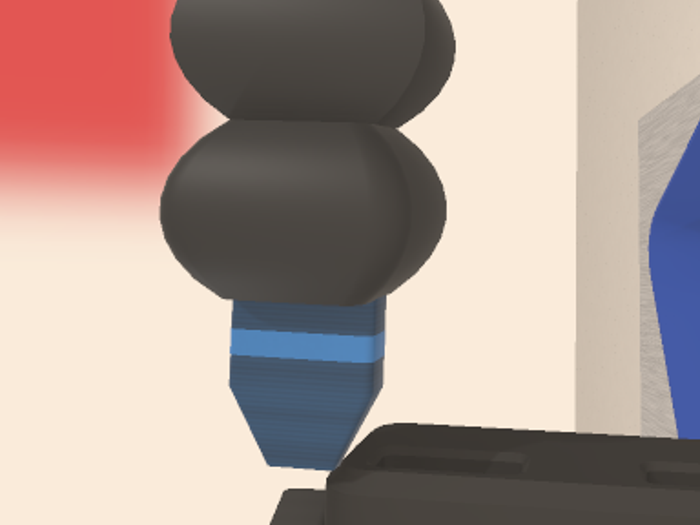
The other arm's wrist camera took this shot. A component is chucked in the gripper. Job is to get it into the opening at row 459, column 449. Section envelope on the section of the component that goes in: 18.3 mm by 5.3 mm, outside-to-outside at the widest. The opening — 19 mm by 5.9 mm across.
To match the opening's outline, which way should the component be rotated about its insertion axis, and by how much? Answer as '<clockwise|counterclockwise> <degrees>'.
counterclockwise 3

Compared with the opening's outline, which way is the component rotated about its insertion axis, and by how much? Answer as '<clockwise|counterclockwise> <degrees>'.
clockwise 3

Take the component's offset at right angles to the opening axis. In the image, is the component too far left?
Yes

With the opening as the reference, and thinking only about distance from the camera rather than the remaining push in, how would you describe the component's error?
Closer to the camera than the target

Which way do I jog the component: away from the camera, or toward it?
away

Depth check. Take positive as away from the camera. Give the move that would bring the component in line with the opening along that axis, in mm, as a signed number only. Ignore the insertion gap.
+2
